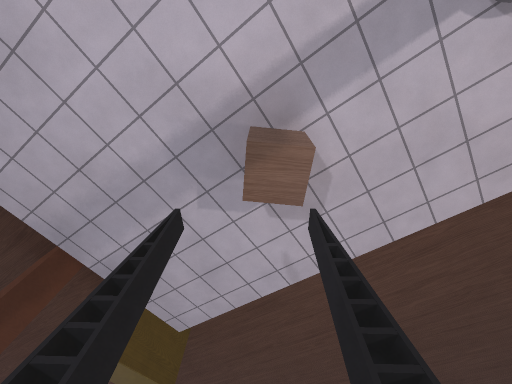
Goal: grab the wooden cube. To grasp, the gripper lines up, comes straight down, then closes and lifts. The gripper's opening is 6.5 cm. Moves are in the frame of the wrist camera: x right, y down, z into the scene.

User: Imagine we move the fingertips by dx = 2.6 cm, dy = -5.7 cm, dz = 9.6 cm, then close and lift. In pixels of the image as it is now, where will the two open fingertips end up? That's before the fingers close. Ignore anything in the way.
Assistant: (243, 146) and (311, 145)

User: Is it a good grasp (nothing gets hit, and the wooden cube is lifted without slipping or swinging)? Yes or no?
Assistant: Yes

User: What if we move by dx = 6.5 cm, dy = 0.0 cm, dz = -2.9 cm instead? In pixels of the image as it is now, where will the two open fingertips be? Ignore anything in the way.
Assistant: (326, 228) and (503, 228)

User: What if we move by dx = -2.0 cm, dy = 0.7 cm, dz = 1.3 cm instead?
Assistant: (154, 227) and (268, 227)

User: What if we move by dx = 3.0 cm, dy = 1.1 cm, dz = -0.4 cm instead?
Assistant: (239, 241) and (372, 242)

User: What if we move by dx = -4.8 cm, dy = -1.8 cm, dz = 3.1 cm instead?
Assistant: (124, 185) and (223, 184)

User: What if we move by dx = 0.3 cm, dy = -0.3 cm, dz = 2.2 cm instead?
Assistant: (199, 210) and (305, 210)

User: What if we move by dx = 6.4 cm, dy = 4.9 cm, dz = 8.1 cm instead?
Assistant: (284, 263) and (359, 263)

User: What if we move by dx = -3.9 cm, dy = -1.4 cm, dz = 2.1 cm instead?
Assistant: (130, 191) and (235, 190)
